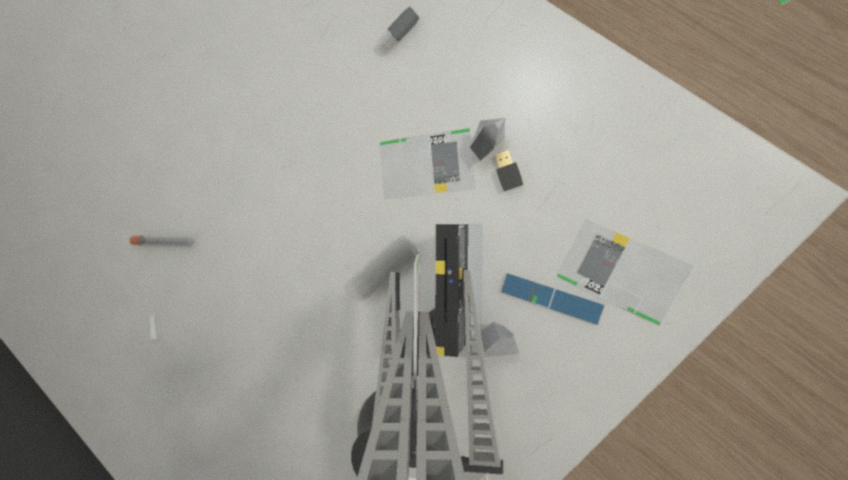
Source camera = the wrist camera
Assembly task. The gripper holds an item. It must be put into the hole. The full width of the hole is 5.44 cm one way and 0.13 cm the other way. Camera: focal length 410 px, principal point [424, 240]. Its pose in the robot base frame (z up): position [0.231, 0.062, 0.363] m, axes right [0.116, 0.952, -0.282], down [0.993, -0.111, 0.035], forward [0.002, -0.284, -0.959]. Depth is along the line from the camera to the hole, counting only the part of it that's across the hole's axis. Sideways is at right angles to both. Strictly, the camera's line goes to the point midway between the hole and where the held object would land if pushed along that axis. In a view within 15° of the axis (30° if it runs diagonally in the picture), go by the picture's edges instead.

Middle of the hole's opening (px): [445, 280]
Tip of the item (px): [419, 297]
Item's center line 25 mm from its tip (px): [418, 307]
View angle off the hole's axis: 15.5°
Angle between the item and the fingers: 24.9°
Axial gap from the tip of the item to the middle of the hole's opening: 42.1 mm

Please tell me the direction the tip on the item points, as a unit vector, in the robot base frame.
[-0.04, -0.28, -0.96]

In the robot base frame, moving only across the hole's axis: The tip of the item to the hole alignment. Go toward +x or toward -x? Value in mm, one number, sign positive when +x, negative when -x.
-3.5

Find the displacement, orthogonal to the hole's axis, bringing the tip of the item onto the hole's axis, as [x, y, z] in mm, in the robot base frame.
[-3.5, 5.2, 0.0]

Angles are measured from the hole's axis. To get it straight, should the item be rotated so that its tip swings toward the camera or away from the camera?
Toward the camera

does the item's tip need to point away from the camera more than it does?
no

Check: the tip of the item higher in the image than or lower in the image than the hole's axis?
Lower

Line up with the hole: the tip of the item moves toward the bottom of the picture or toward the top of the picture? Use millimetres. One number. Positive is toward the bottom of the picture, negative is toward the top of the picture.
-1.1

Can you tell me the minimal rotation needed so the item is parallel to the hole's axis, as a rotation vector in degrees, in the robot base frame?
[16, -2, 0]

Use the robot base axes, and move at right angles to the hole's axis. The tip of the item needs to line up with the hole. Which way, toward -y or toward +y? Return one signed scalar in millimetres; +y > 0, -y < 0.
5.2

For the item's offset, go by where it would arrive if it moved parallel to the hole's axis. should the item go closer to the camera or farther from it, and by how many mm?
closer to the camera, 6.2 mm
